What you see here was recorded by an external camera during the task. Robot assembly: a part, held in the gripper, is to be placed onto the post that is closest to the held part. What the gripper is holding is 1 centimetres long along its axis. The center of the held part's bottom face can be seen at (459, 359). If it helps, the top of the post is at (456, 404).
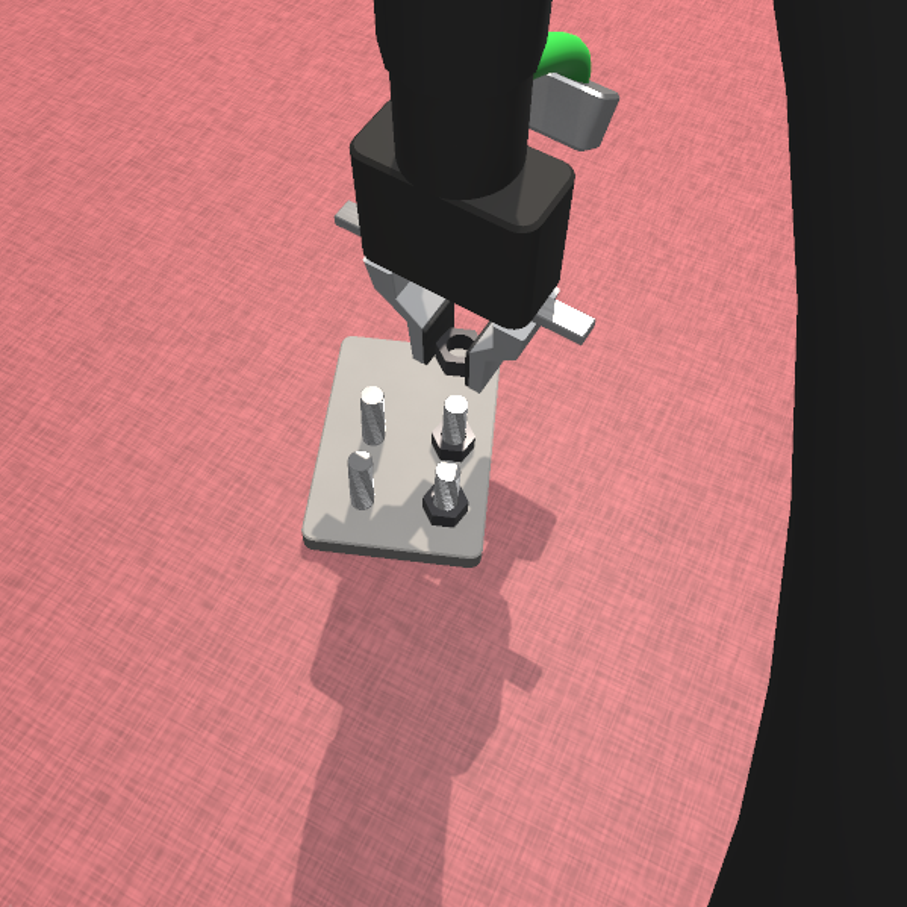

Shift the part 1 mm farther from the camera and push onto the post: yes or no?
Yes. It's already straight, so go ahead.
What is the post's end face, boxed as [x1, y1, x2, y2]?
[444, 394, 468, 414]
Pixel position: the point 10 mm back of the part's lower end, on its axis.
(460, 345)
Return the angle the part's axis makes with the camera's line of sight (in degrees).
39 degrees
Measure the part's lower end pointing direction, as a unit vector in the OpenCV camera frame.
[-0.03, 0.55, 0.83]
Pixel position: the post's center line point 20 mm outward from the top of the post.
(458, 378)
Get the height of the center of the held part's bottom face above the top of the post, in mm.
35 mm
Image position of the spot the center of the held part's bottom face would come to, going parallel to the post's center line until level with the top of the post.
(455, 405)
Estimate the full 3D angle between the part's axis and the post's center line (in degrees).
0 degrees
